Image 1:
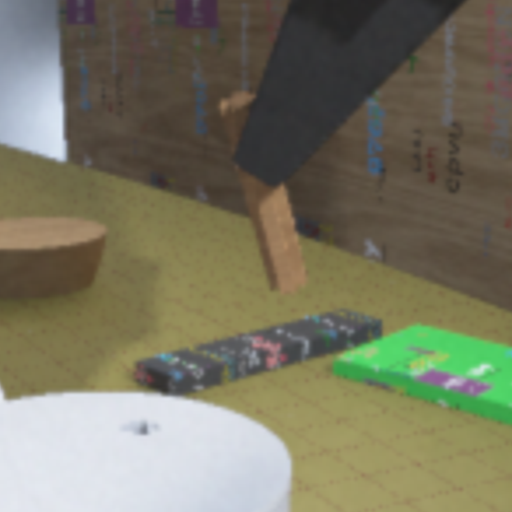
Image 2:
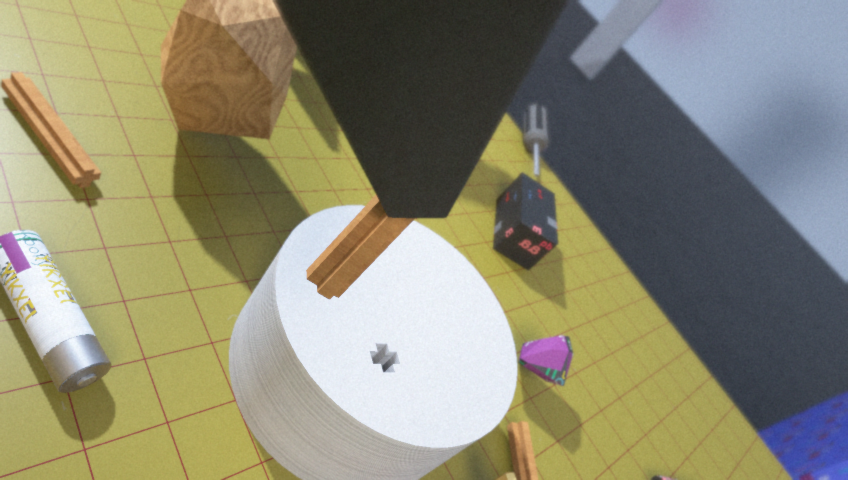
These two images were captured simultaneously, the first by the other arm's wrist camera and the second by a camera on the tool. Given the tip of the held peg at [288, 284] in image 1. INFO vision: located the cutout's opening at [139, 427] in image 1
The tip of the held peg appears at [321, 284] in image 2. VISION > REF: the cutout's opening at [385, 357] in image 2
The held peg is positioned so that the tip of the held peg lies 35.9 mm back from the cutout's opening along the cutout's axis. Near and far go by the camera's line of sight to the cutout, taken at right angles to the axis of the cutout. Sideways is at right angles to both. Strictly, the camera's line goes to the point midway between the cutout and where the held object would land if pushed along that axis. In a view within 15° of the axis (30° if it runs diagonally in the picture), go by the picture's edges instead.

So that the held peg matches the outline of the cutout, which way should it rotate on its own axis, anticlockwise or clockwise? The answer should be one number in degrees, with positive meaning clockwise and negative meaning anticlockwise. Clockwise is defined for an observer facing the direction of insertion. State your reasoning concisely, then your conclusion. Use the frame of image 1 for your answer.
Across its tip, its midline runs from [270, 287] to [306, 281]
Matched to the cutout, that would run from [271, 290] to [305, 278]
So it's rolled about 18° clockwise
Answer: -18
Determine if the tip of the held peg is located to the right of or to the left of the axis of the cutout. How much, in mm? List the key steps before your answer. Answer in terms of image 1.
Tip at [288, 284], cutout at [139, 427]
Gap along the axis ≈ 35.9 mm
Pushed straight in, it lands at [284, 417]
Its miss has a component of 145.5 px to the right
Scale that way ≈ 3.83 px/mm
Offset = 145.5 / 3.83 = 38.0 mm
Answer: 38.0 mm right
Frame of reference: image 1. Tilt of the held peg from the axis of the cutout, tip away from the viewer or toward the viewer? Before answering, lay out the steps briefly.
If it were straight, the held peg would be seen about 76° from end-on
It's seen about 60° from end-on
Its tail end leans 76 - 60 = 16° toward the viewer, so its tip points away from the viewer
Answer: Away
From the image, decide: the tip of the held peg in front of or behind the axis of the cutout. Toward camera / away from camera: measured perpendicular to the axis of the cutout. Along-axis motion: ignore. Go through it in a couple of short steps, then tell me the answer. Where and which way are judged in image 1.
Image 1: tip at [288, 284], cutout at [139, 427]
Image 2: tip at [321, 284], cutout at [385, 357]
Let g be the gap along the axis, d the offset away from image 1's camera, and s the offset to the right in image 1
s ≈ 38.0 mm
In image 1 it looks 35.9 mm out along the axis: 0.93 g + 0.36 d - 0.02 s = 35.9
In image 2 it looks 0.9 mm out along the axis: 0.68 g - 0.56 d - 0.48 s = 0.9
Solving: g = 35.8 mm, d = 9.3 mm
Answer: Behind
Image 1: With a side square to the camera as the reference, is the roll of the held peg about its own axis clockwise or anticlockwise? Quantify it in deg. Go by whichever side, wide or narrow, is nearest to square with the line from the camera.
Can't tell exactly from this view: probably between 15° clockwise and 29° anticlockwise. A closer look or another angle would help.
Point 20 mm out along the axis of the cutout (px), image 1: [138, 353]
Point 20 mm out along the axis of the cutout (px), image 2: [418, 324]
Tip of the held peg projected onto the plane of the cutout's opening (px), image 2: [265, 358]
